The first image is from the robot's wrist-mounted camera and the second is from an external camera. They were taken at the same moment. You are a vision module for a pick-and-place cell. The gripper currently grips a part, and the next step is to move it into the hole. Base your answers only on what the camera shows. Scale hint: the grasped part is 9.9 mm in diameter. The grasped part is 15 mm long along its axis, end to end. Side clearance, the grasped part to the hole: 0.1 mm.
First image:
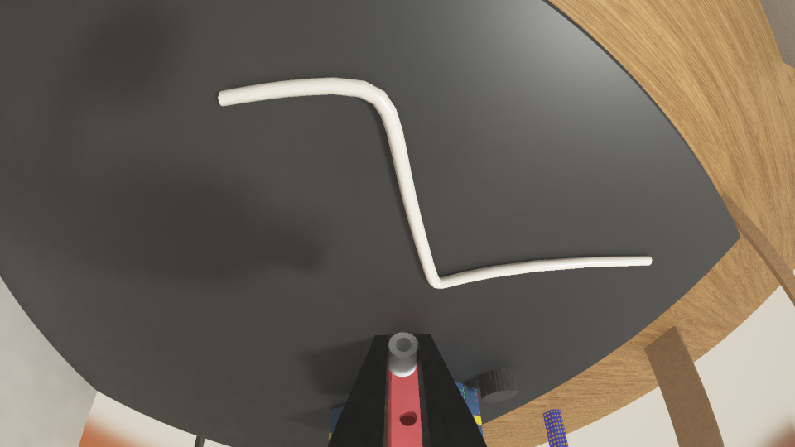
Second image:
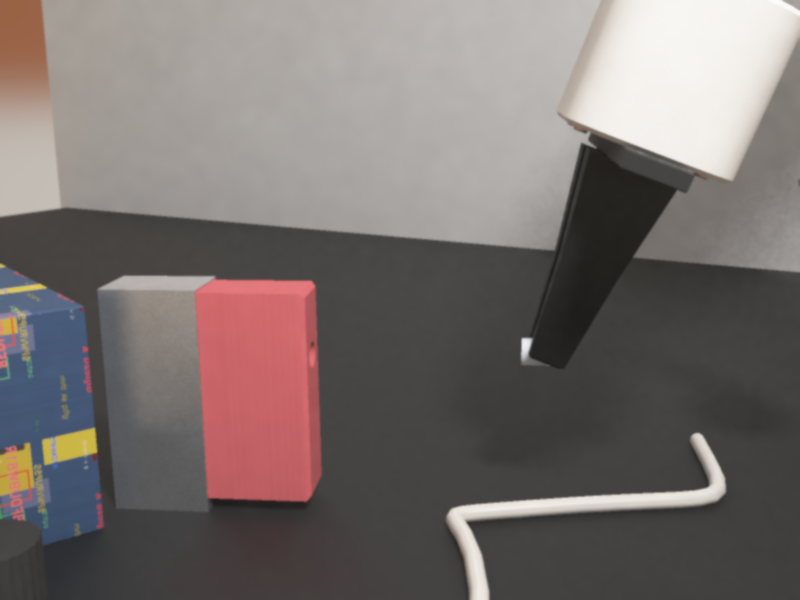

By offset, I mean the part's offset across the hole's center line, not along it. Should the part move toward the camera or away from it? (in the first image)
away
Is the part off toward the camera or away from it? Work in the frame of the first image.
toward
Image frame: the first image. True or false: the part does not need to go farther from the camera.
False
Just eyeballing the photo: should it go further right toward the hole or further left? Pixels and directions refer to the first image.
It should go further right.
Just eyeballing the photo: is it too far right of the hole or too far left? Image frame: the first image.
It's too far left.
